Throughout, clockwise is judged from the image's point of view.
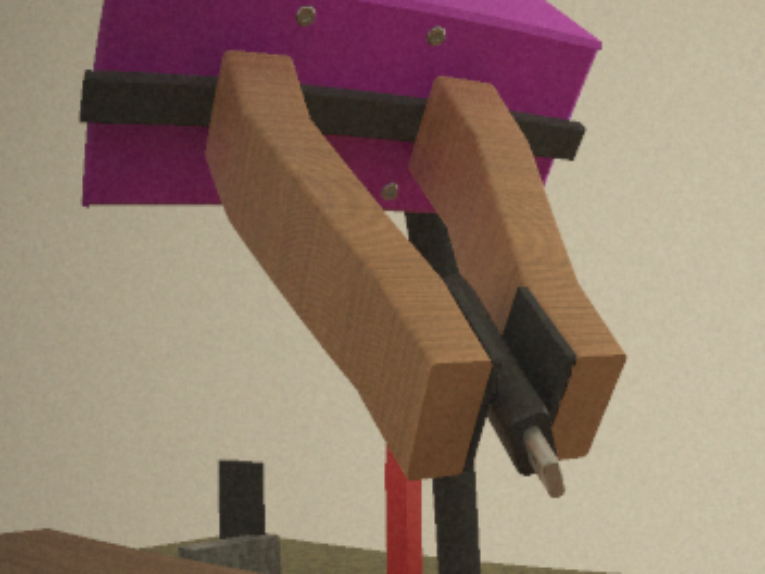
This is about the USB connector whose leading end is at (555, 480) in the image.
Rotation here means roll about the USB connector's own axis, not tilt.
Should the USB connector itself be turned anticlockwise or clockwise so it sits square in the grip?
Clockwise
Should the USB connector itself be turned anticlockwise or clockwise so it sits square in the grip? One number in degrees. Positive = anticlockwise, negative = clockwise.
-27
